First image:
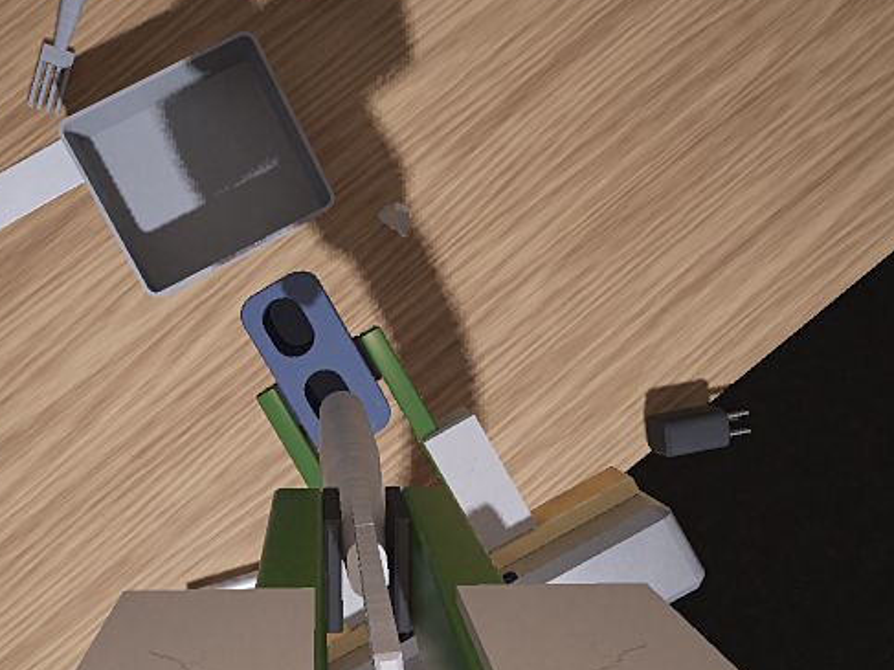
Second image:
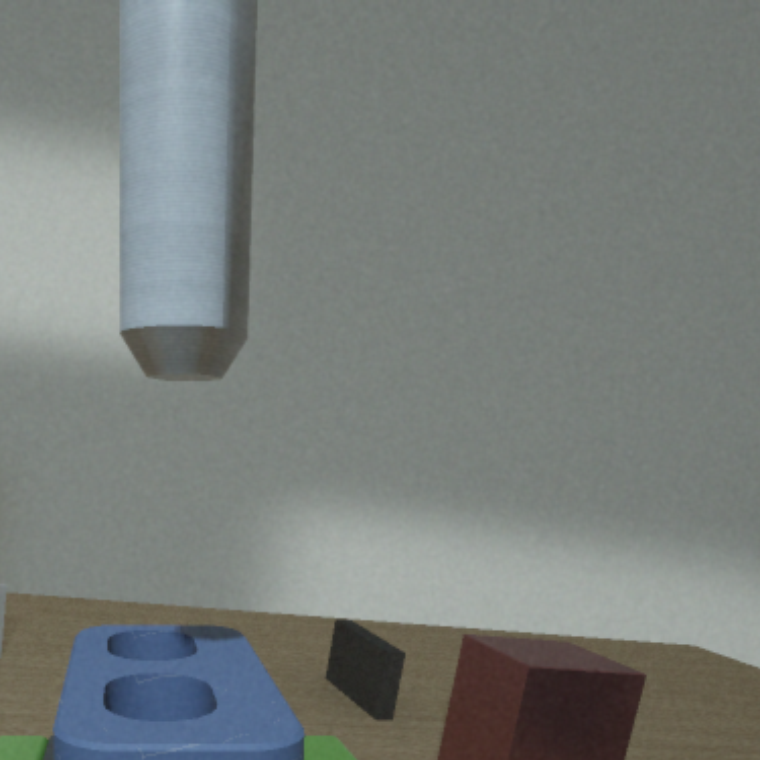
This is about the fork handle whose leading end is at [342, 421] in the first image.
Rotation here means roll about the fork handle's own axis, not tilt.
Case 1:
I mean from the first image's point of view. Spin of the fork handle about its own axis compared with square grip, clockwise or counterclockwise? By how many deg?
6° counterclockwise
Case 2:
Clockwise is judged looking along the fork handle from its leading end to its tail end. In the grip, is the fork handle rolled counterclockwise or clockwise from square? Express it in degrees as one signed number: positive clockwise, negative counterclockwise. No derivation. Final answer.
6
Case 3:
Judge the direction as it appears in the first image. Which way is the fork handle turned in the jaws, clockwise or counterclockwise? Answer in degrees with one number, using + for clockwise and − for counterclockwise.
-6
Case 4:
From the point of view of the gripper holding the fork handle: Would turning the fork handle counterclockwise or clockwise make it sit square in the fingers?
clockwise
